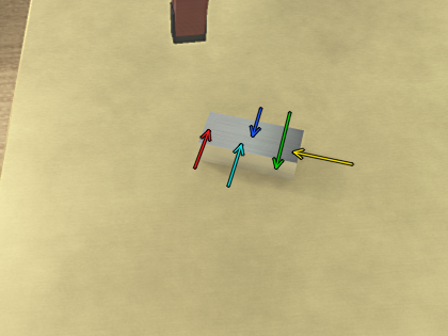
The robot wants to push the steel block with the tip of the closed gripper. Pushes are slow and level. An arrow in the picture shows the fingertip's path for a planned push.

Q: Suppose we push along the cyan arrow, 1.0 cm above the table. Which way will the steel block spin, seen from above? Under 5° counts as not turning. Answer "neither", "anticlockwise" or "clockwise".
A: clockwise
